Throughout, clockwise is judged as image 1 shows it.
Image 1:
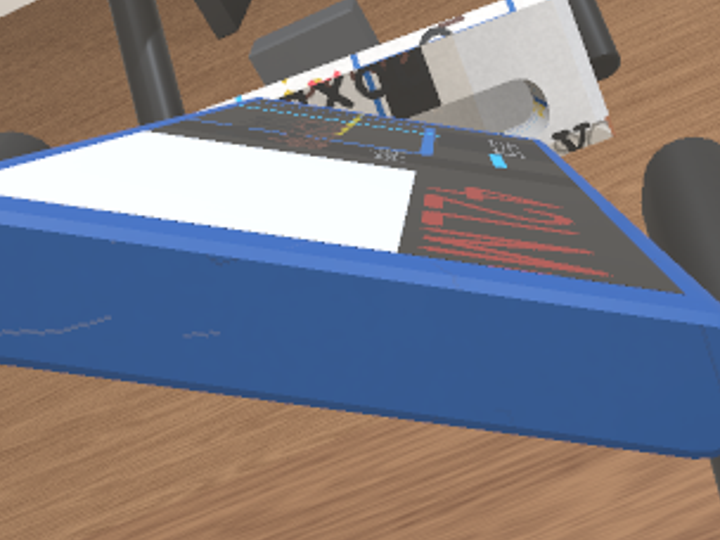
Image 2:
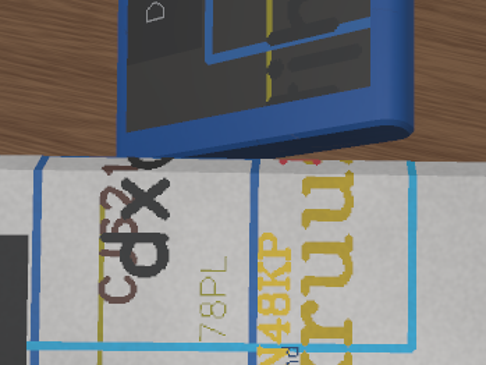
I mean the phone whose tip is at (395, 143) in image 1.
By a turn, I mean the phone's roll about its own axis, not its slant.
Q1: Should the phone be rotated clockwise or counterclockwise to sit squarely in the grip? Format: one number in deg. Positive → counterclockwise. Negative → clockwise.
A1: 8
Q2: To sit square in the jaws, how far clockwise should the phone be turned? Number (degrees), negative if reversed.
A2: -8
